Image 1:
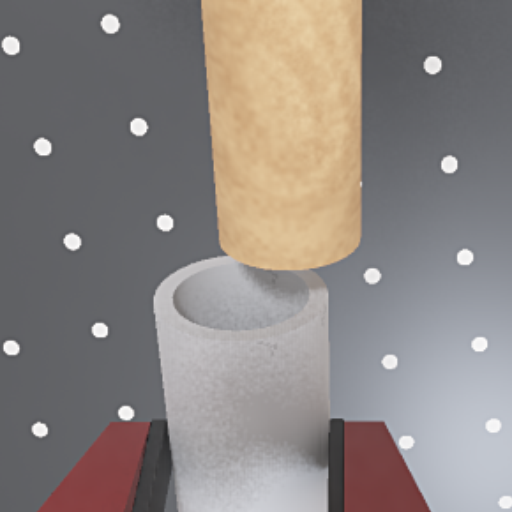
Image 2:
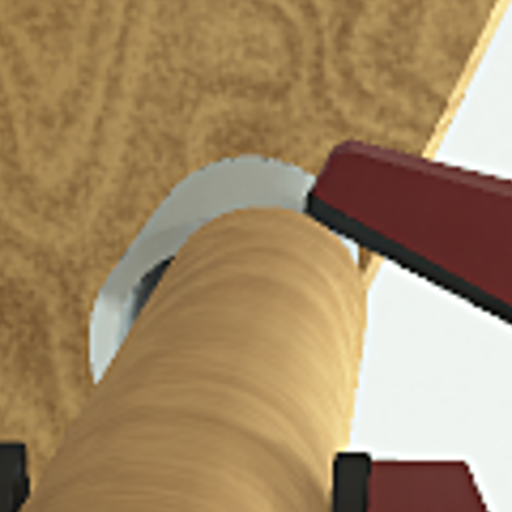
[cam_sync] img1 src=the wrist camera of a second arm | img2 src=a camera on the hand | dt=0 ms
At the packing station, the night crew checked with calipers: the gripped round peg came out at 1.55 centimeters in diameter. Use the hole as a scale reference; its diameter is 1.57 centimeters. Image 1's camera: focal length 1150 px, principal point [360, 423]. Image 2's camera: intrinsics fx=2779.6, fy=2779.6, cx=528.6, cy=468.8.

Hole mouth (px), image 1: [241, 295]
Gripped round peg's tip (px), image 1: [290, 236]
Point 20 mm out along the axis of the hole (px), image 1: [230, 127]
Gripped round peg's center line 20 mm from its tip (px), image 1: [283, 54]
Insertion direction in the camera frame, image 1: [0.00, 0.81, 0.59]
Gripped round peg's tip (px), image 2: [264, 308]
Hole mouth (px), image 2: [216, 346]
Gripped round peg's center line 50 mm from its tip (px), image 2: [210, 458]
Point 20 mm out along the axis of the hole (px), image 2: [194, 398]
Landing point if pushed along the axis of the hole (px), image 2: [271, 290]
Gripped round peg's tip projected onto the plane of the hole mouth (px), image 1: [292, 302]
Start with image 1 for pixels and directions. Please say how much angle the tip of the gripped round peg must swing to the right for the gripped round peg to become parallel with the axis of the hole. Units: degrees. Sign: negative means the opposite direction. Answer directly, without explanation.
0
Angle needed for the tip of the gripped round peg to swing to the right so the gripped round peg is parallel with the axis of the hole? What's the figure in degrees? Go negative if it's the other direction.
0
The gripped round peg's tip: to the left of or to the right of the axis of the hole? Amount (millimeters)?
Right, 6 mm
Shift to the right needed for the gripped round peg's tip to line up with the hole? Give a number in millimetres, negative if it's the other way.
-6
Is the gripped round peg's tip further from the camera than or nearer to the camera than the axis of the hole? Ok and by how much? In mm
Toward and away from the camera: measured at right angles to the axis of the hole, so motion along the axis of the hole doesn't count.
Nearer, 2 mm
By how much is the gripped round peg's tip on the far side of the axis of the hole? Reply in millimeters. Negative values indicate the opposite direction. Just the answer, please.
-2
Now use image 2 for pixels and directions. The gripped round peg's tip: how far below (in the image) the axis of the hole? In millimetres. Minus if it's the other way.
-4
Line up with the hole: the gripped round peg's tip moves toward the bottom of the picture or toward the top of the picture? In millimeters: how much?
Down, 4 mm
